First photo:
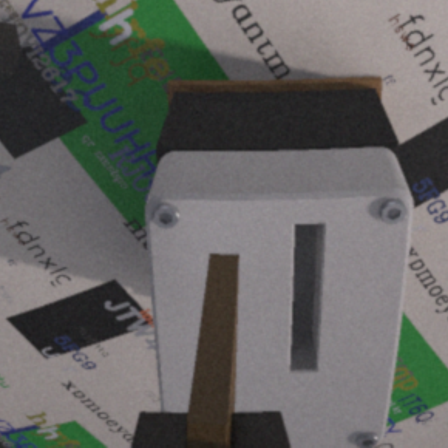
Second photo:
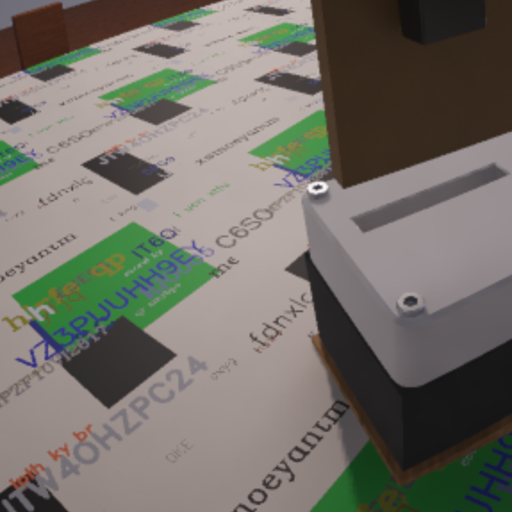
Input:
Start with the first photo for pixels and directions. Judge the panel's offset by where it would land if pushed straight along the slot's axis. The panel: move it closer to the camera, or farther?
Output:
Farther

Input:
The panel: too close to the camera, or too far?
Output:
Too close

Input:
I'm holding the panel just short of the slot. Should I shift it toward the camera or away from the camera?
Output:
I should shift it away from the camera.

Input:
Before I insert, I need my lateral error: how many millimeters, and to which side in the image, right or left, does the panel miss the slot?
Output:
19.2 mm, left

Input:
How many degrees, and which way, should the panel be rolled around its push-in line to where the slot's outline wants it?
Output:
2° counterclockwise.

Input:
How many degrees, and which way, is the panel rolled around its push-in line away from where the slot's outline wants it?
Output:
2° clockwise.

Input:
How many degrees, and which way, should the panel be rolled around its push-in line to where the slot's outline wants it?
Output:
2° counterclockwise.
